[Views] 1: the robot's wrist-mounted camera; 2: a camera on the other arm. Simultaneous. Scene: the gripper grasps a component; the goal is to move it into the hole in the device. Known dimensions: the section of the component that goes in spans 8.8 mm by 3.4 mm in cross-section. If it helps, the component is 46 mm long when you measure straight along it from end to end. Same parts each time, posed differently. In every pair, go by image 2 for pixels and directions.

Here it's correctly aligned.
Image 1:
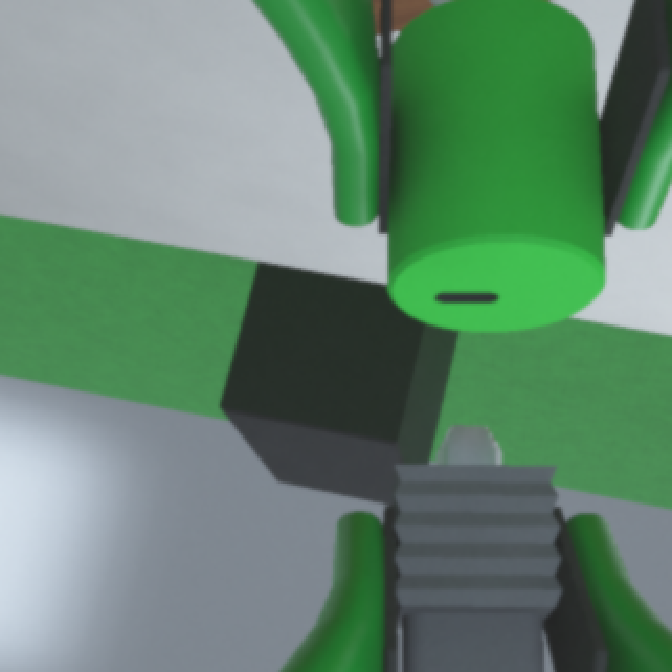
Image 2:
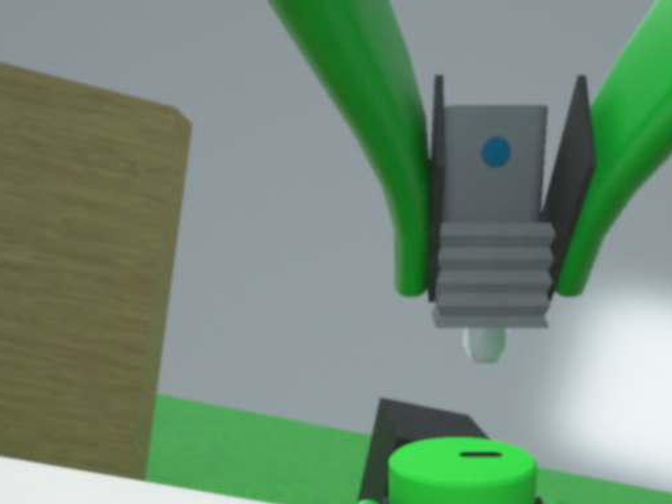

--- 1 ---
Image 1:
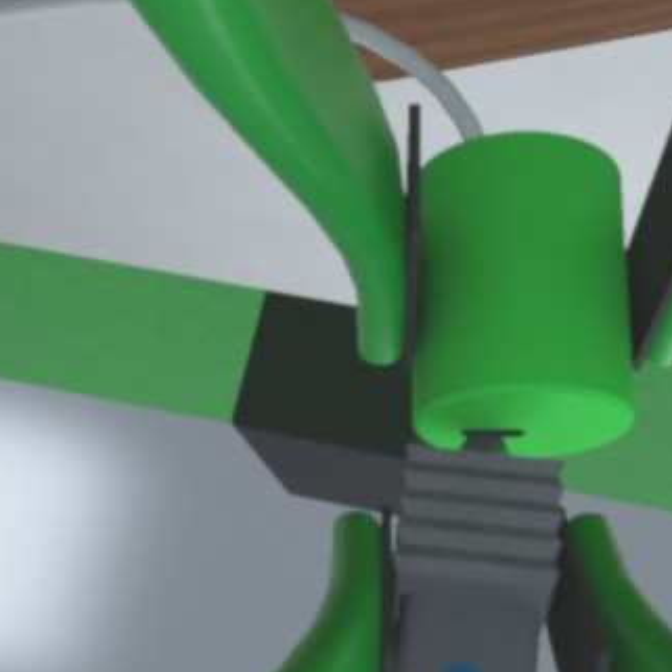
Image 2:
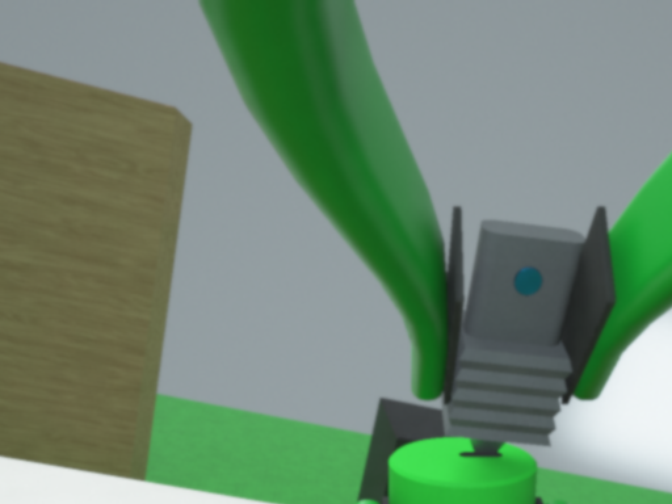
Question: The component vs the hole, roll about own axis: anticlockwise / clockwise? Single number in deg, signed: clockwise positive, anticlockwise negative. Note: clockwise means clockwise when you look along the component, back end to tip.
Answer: -1.3
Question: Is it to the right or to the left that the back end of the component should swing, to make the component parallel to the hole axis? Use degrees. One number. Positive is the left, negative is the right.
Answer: +8.5
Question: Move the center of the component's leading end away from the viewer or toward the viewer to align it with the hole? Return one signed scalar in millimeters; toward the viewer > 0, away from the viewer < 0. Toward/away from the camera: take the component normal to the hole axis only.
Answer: +1.1
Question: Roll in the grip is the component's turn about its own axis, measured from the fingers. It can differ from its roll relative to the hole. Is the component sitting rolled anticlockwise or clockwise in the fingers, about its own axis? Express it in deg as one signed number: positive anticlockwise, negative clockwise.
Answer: +0.9
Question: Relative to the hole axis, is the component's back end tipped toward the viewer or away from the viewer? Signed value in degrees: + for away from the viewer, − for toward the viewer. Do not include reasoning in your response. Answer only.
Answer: -13.2

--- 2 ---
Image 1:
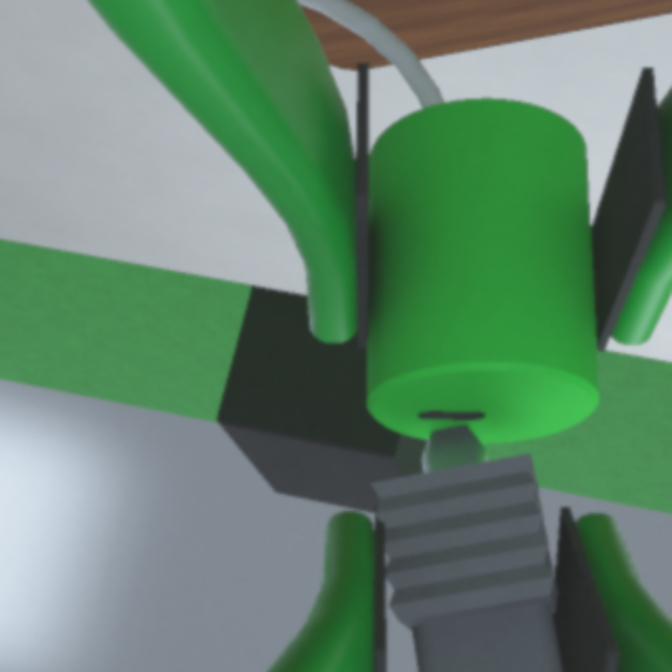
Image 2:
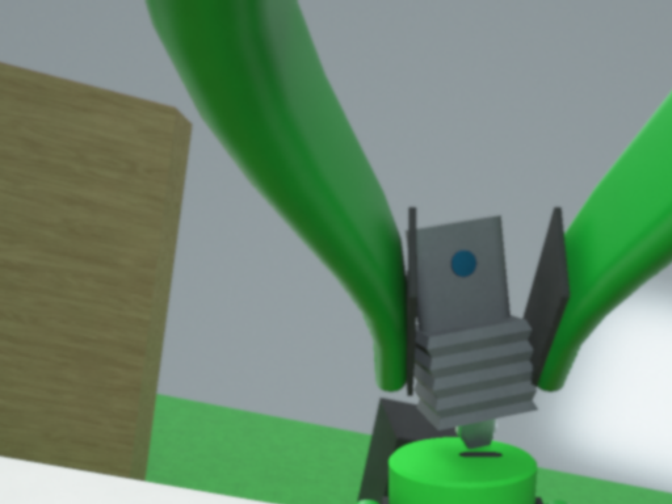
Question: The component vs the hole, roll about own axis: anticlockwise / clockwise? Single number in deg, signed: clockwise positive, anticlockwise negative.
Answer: -11.2
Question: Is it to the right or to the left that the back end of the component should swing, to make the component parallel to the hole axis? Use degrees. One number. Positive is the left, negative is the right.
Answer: -8.5
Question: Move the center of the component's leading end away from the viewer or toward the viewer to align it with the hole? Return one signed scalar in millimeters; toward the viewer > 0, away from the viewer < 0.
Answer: +4.1
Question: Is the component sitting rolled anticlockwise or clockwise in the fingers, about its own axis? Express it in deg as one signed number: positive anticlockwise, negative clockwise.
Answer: +11.2
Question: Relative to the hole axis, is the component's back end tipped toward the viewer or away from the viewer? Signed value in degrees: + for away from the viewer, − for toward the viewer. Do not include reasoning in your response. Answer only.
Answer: -1.1

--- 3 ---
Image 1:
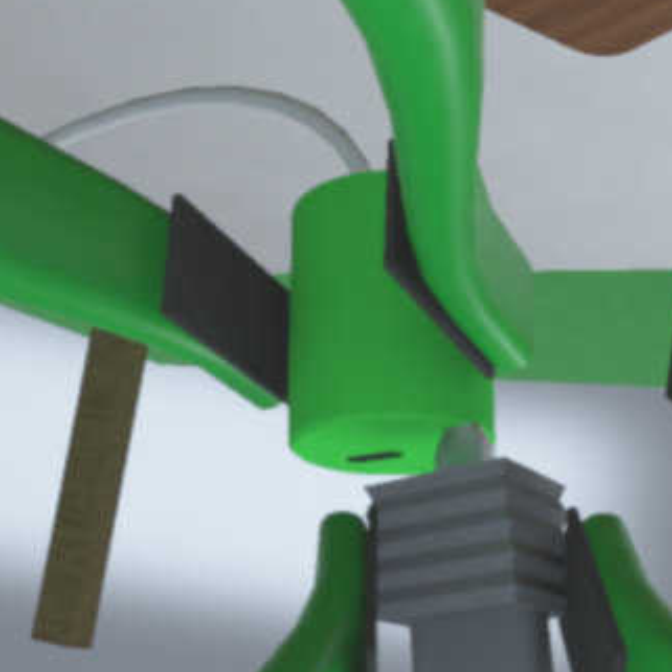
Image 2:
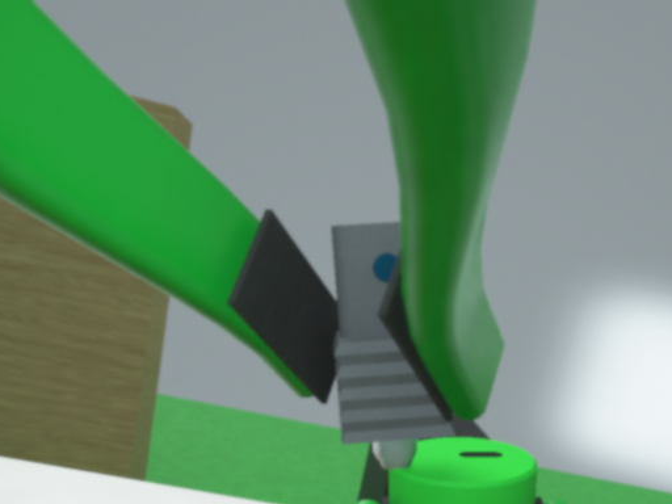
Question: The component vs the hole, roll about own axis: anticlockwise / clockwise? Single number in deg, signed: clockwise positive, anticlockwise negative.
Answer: -5.3
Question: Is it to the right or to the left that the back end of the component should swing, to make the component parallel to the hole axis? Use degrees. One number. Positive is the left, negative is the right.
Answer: -3.1
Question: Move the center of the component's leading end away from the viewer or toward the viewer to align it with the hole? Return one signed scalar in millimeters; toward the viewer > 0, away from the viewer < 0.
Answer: -9.8
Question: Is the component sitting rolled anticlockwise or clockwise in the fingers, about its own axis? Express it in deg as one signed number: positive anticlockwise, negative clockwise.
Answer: +31.5
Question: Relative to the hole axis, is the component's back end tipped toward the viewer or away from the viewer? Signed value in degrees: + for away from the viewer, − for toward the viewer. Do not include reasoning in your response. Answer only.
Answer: +1.1

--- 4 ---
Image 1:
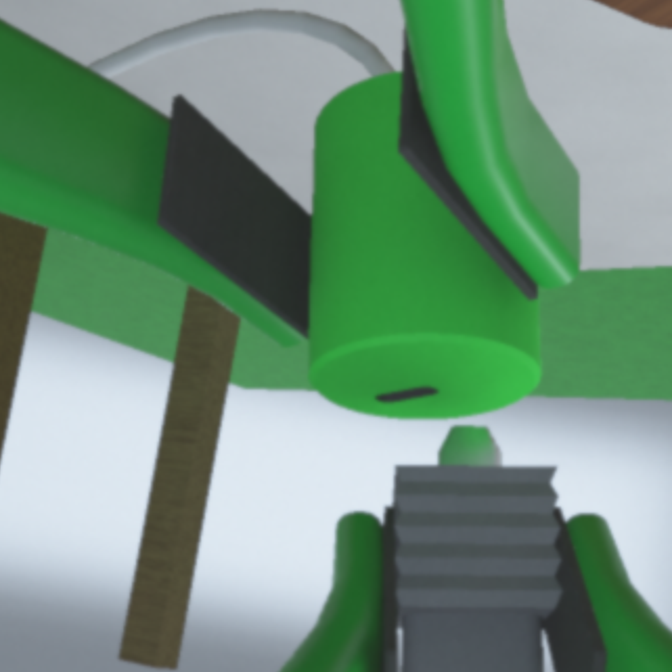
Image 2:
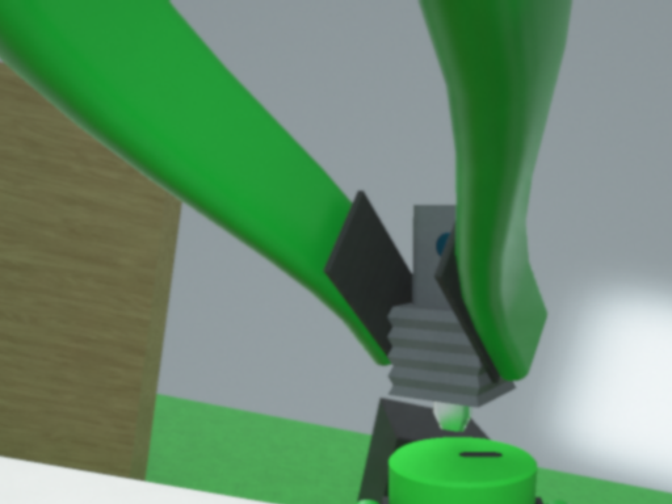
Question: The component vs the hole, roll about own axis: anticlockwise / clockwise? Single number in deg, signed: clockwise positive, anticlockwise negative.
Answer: +30.3
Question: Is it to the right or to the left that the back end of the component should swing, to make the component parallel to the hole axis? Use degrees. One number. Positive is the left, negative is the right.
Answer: +0.3
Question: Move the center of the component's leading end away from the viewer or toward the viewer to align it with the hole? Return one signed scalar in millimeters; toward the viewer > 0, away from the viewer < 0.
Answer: +7.4
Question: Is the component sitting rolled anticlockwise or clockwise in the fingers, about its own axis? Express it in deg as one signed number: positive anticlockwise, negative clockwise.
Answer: 0.0
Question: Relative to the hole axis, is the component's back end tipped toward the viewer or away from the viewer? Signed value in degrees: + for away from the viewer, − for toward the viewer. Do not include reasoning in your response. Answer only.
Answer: +0.2
